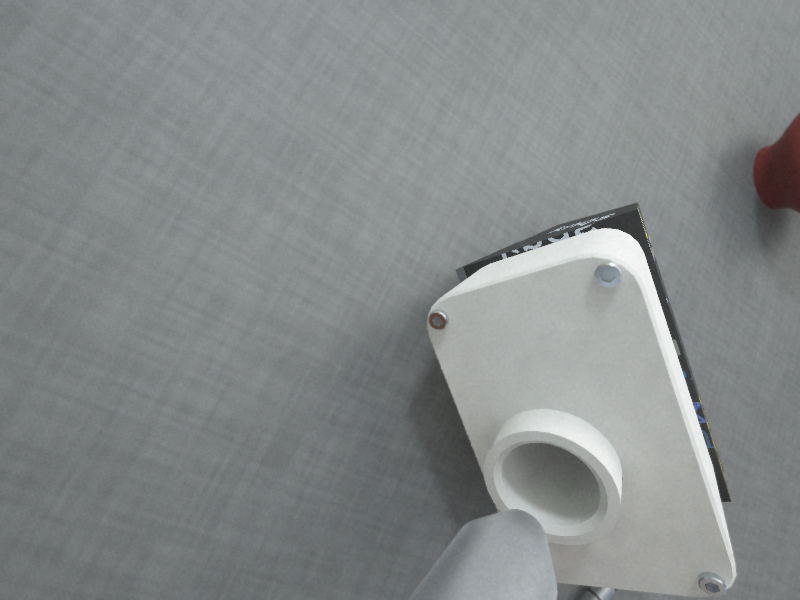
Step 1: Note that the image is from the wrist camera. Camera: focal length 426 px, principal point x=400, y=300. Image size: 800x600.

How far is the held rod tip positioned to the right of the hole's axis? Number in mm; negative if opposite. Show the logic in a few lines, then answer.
Tip at x=521, y=533, hole at x=547, y=489
Gap along the axis ≈ 12.4 mm
Pushed straight in, it lands at x=533, y=494
Its miss has a component of 11.7 px to the left
Scale that way ≈ 4.77 px/mm
Offset = 11.7 / 4.77 = 2.5 mm
So: -2.5

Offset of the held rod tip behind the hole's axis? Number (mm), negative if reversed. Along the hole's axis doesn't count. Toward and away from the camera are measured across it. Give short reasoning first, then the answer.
Tip at x=521, y=533, hole at x=547, y=489
Gap along the axis ≈ 12.4 mm
Pushed straight in, it lands at x=533, y=494
Its miss has a component of 10.0 px away from the viewer
Scale that way ≈ 3.4 px/mm
Offset = 10.0 / 3.4 = 2.9 mm
So: 2.9

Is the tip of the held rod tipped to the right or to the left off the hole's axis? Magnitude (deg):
right, 6°

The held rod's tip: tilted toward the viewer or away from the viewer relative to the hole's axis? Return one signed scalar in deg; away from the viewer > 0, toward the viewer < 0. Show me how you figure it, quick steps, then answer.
Tip at x=521, y=533
10 mm back along its center line: x=505, y=563
If it were straight, that would be at x=508, y=572
The difference has a component of 5.8 px toward the viewer
At about 3.76 px/mm, that's 5.8 / 3.76 = 1.5 mm
Its tail end leans asin(1.5 / 10) = 9° that way, so its tip points away from the viewer
So: 9

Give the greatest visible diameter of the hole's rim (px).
107 px

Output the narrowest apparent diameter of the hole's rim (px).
74 px

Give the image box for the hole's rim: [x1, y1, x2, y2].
[499, 446, 599, 530]

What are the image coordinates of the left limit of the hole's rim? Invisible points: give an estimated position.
x=500, y=469

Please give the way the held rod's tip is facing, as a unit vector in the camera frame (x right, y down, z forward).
[0.54, -0.11, 0.84]

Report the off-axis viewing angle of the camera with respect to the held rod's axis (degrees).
38°

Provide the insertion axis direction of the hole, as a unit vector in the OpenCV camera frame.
[0.47, -0.29, 0.83]
